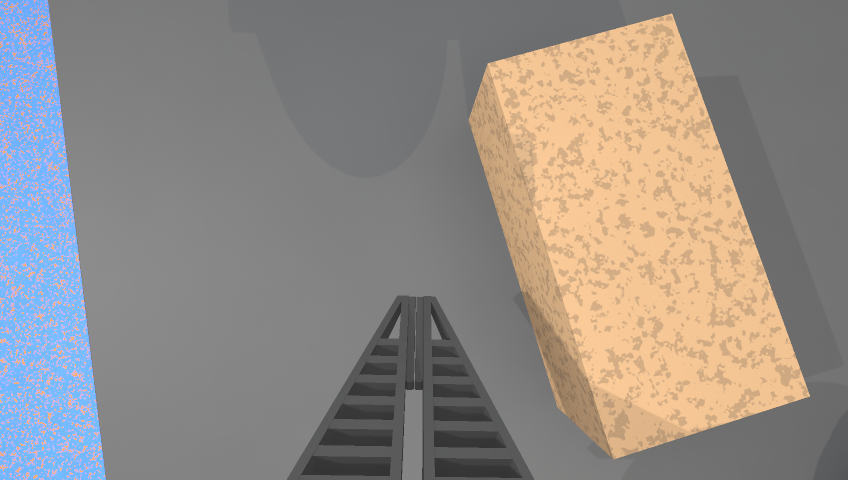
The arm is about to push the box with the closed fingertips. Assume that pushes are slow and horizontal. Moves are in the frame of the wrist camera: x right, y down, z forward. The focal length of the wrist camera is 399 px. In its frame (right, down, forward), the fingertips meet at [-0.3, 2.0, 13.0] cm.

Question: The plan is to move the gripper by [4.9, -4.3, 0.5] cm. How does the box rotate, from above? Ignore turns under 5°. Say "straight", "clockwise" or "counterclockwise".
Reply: clockwise
